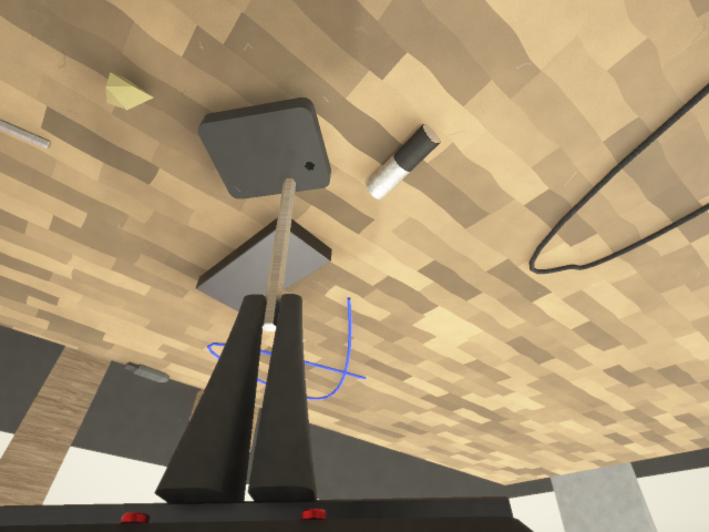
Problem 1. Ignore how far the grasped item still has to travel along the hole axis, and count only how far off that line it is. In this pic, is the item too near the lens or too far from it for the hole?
Too near
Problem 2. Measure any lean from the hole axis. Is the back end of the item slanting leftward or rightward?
It slants rightward.
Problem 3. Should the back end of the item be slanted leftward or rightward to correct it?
It should be slanted leftward.
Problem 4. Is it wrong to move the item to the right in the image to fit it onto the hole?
No
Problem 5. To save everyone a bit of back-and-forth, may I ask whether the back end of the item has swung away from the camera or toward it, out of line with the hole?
Toward
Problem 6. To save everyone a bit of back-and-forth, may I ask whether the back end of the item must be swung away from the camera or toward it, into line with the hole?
Away
